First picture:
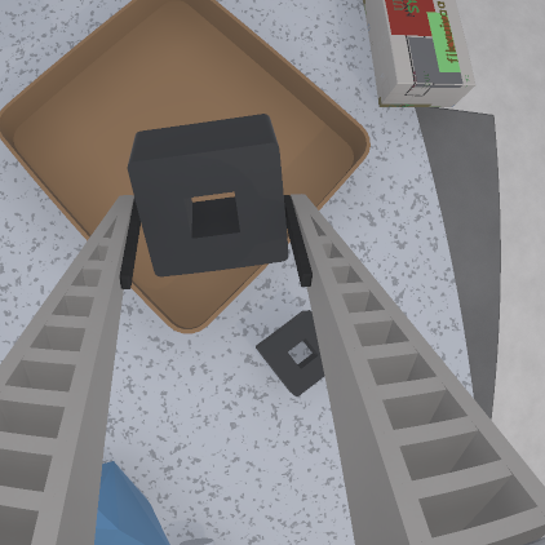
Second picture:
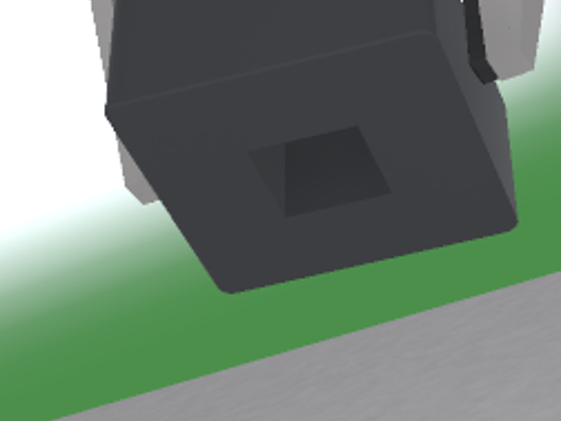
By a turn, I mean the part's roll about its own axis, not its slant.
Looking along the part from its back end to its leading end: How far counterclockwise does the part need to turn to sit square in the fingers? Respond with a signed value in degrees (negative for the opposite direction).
-9
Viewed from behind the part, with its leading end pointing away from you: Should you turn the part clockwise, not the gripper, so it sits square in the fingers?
yes
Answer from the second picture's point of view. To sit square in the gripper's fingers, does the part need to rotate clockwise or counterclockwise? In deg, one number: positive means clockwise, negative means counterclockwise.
-9
